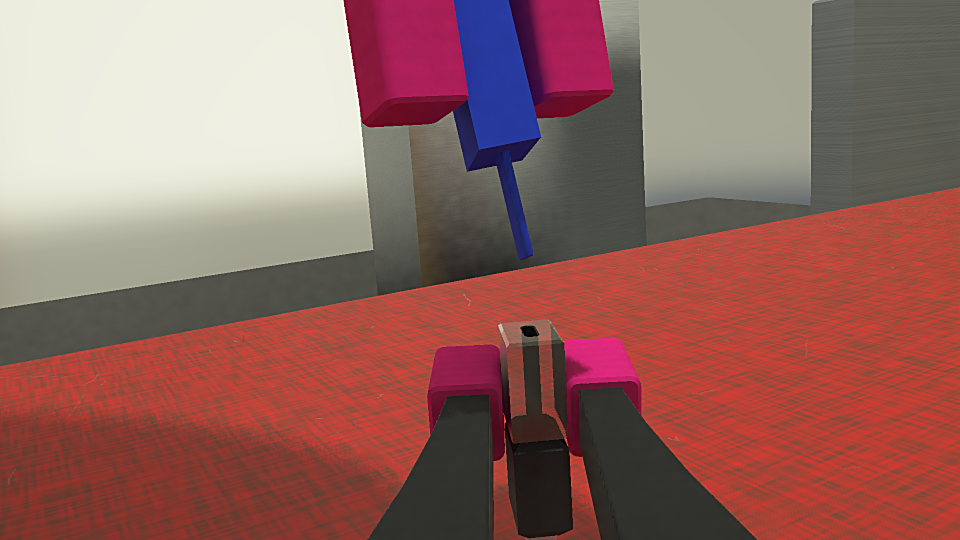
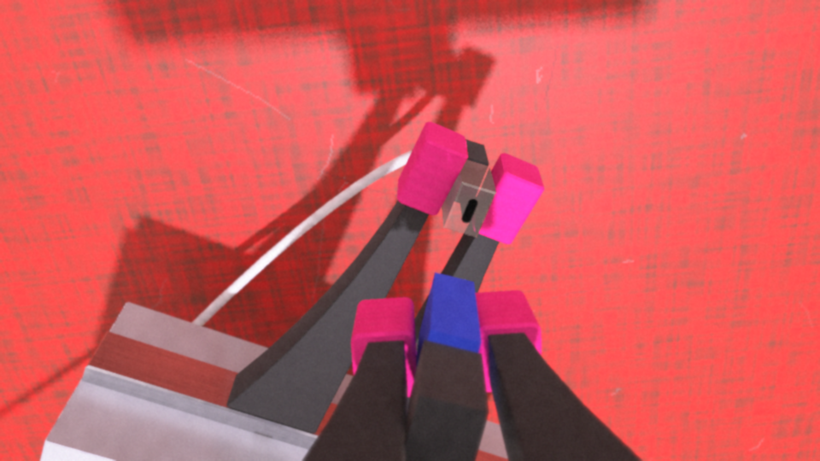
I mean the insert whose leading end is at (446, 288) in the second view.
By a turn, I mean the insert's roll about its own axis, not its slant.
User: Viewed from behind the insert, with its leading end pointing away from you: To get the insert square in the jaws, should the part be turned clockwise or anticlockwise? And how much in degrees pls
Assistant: anticlockwise, 17.1°
